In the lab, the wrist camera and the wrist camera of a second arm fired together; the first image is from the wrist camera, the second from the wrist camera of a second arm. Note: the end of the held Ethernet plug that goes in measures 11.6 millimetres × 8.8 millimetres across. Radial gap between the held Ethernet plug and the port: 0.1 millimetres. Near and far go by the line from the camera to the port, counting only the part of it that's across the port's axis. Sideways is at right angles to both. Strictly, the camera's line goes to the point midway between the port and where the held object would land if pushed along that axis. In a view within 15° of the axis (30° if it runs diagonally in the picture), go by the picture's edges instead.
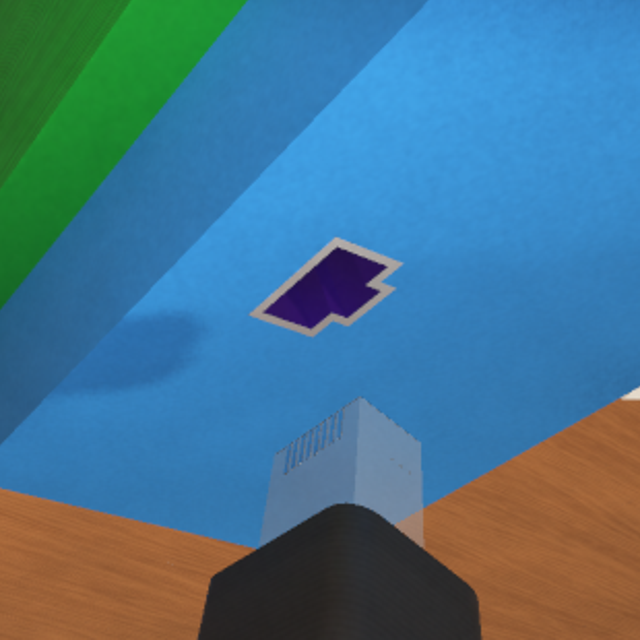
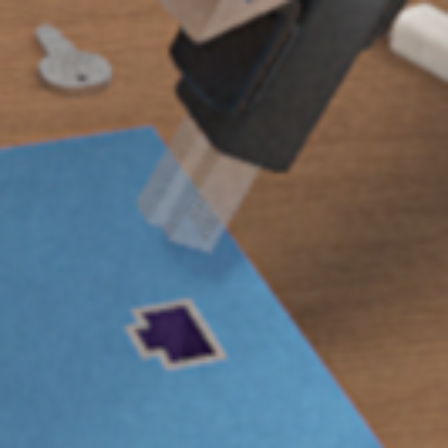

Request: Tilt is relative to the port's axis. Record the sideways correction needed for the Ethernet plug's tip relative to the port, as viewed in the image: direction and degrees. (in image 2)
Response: Right, 25°

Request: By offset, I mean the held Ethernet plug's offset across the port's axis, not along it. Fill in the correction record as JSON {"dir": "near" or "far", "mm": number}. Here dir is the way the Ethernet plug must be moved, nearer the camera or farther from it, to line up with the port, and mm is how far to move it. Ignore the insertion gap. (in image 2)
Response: {"dir": "near", "mm": 3.6}

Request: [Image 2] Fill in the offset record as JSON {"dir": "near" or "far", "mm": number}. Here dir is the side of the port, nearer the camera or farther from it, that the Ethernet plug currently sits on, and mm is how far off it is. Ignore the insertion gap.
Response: {"dir": "far", "mm": 3.6}

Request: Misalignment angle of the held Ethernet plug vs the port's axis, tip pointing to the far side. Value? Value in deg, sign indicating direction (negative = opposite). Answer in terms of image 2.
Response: -11

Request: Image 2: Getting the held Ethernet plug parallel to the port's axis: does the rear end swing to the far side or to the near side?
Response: near side

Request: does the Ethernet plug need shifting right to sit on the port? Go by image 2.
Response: yes

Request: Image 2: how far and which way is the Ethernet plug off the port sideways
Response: 1.6 mm left

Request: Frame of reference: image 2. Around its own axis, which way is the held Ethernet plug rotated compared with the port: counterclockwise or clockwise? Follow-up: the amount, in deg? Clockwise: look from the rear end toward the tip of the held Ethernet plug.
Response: 1° clockwise
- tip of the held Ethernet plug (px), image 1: [344, 447]
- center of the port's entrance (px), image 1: [323, 289]
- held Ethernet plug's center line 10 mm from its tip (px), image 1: [337, 535]
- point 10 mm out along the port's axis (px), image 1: [354, 372]
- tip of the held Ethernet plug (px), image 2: [174, 224]
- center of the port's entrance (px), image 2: [178, 333]
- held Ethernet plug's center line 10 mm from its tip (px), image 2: [210, 163]
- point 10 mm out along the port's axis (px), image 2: [182, 274]
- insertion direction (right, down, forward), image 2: [-0.02, 0.86, 0.52]
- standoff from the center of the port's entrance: 15.6 mm
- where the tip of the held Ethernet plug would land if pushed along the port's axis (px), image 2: [168, 317]
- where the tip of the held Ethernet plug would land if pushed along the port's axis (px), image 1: [298, 310]

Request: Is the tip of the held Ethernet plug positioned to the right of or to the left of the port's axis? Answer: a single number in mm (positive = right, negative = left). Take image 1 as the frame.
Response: -3.1

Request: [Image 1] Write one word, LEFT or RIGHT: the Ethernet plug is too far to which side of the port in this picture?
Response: LEFT
